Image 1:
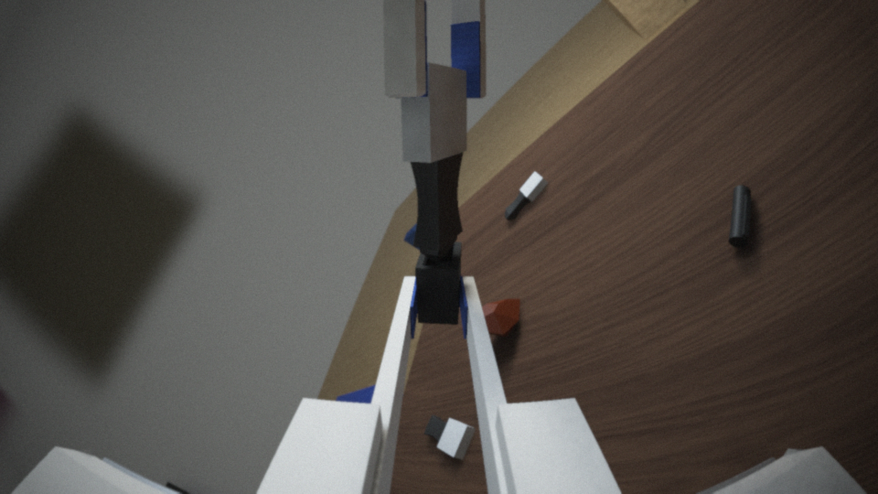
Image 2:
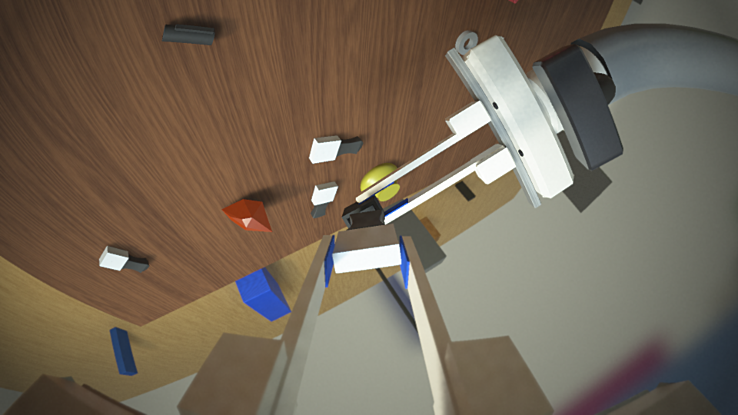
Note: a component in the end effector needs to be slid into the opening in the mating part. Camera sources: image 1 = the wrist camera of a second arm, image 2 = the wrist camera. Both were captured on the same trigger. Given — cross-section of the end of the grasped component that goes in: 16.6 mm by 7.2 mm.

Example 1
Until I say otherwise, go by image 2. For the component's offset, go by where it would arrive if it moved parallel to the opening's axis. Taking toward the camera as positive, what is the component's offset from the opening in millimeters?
1.5 mm
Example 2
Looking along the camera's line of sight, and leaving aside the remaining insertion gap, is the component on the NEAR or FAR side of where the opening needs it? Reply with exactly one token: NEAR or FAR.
NEAR
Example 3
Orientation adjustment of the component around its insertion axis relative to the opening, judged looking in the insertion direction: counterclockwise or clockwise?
counterclockwise
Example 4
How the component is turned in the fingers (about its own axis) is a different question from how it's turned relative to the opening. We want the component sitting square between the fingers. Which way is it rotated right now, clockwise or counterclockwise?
Right now it's rotated counterclockwise, by 9°.
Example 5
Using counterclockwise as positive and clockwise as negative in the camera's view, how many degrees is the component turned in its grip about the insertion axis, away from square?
+9°
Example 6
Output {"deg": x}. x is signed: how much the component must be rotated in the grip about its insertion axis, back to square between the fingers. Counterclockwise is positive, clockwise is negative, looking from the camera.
{"deg": -9}
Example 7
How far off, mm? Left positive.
-2.5 mm
